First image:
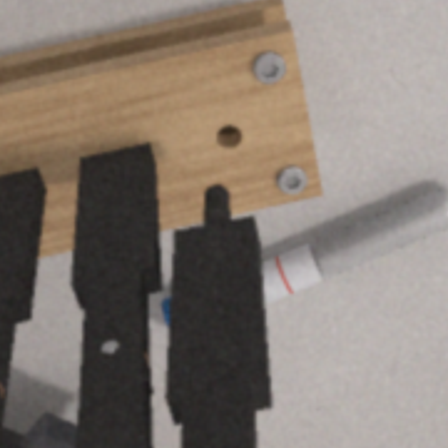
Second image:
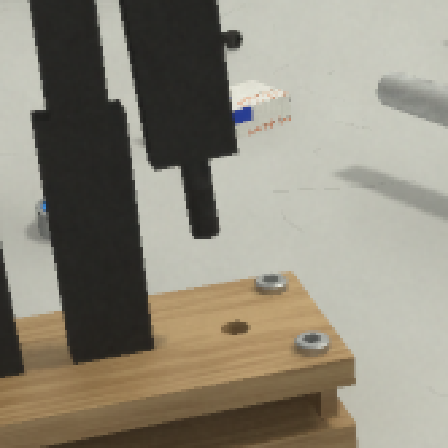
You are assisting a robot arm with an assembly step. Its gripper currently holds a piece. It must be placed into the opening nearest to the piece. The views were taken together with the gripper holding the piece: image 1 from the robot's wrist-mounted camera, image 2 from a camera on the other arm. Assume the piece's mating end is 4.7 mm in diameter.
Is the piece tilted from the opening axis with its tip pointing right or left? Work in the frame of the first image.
right

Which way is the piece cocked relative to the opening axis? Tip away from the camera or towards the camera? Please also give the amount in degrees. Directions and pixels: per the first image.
away, 1°

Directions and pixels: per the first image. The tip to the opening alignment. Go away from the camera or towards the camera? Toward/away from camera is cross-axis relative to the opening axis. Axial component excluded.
towards

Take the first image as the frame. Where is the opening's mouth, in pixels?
(229, 136)

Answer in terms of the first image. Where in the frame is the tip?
(216, 195)

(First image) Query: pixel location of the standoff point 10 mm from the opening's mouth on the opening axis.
(233, 162)

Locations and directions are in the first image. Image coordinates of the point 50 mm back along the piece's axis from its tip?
(219, 383)

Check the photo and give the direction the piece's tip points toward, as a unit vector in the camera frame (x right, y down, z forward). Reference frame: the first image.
[-0.07, -0.60, 0.80]

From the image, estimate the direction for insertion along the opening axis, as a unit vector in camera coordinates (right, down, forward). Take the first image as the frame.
[-0.14, -0.60, 0.79]

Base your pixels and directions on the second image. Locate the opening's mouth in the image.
(235, 327)

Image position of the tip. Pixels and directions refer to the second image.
(205, 233)

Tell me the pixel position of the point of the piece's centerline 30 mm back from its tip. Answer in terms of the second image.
(175, 48)

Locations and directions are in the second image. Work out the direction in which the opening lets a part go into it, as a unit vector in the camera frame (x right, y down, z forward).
[0.03, 0.83, 0.56]

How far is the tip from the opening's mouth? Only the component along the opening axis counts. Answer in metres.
0.0185 m

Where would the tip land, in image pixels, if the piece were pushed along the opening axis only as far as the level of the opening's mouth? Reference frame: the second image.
(214, 334)

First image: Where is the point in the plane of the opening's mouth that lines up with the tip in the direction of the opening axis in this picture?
(209, 145)
